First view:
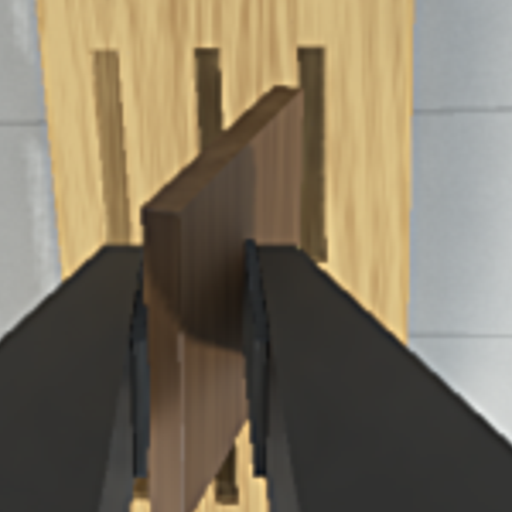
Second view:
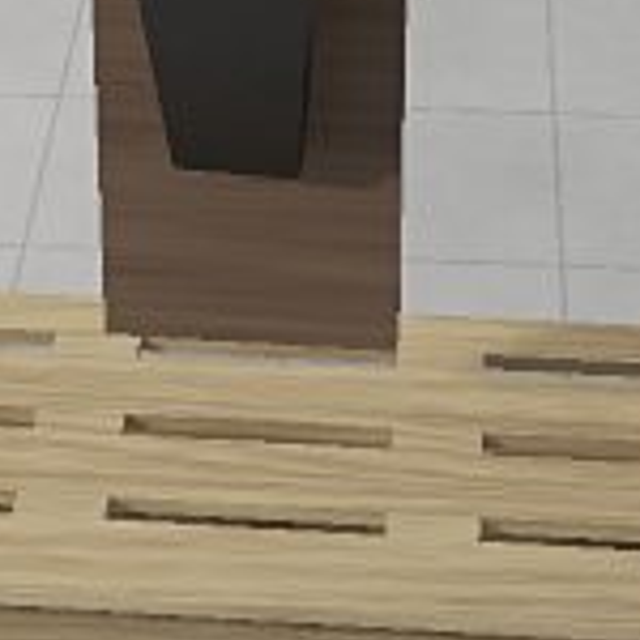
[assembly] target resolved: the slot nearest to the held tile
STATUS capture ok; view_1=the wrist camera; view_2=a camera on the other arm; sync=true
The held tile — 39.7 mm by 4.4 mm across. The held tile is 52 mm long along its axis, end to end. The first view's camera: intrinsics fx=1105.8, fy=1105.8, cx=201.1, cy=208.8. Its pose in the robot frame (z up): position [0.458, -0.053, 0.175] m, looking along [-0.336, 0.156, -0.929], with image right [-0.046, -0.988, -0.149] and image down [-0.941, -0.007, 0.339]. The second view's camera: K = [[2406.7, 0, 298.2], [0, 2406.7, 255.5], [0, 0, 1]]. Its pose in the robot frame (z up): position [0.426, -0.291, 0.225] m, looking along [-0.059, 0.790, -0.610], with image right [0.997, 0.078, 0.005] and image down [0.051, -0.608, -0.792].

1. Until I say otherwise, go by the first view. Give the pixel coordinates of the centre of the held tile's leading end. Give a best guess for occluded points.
(286,213)

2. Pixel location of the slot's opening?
(312,157)

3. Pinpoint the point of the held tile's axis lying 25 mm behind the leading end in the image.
(236,280)

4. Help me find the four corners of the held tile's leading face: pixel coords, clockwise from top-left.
(274,84), (304,87), (297,332), (270,327)

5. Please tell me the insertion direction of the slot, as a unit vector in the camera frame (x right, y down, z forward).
[0.15, -0.34, 0.93]

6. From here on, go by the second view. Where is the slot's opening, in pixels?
(245,515)

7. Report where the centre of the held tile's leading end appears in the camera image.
(252,336)

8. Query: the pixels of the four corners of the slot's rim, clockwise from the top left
(108,495), (386,511), (385,535), (103,519)

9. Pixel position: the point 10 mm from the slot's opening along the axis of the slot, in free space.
(244,463)

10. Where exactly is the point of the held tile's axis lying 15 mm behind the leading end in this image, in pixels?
(251,237)

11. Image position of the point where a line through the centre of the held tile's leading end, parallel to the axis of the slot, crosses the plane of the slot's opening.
(253,505)

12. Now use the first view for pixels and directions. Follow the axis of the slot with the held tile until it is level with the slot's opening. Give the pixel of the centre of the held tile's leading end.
(300,152)

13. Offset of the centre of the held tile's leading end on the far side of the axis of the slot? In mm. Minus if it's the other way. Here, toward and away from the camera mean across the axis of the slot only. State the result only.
-0.5

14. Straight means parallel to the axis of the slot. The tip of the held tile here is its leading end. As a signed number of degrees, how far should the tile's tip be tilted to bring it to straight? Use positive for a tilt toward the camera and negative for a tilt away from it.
-3°

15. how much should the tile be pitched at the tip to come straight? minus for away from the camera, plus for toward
-3°

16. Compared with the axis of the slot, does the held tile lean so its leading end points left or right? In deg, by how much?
10° right

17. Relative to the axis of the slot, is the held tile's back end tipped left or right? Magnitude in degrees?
10° left

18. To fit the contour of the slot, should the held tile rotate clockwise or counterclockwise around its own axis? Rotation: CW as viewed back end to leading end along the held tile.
Counterclockwise

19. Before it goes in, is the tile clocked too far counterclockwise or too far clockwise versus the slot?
clockwise
